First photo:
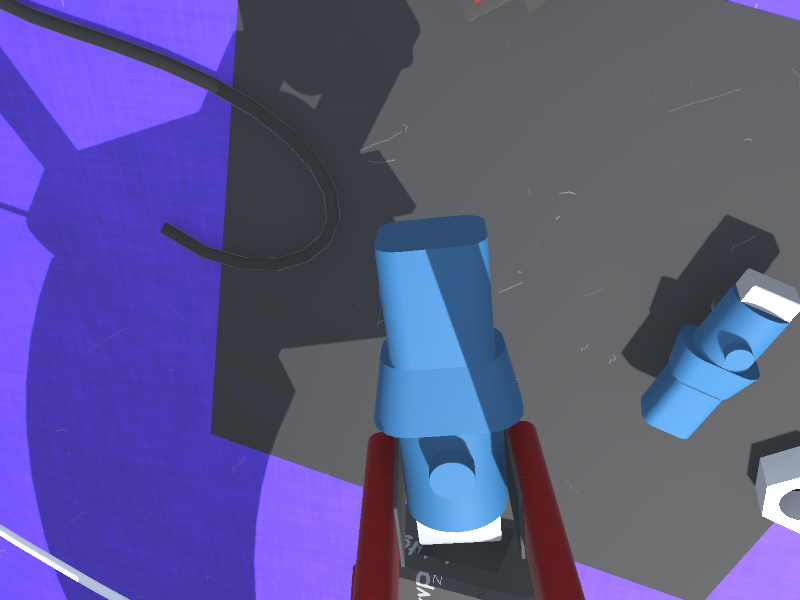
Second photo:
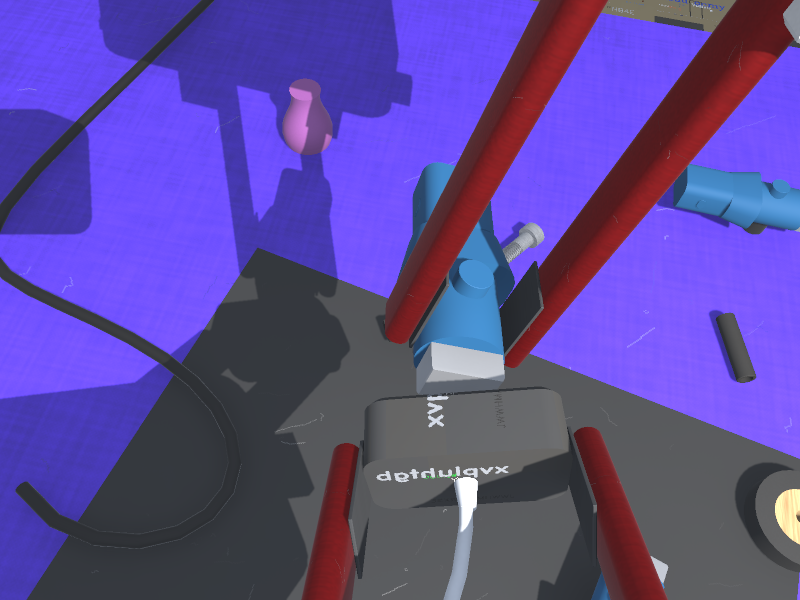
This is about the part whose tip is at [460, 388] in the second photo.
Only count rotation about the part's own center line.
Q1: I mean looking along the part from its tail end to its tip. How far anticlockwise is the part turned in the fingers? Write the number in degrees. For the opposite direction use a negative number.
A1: -2.2
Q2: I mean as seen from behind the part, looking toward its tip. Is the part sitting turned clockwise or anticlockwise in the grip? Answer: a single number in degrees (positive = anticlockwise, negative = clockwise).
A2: -2.2
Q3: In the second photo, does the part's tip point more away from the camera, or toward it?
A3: Toward
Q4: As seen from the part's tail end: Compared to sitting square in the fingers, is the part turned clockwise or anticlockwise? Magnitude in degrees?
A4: Clockwise, 2.2°
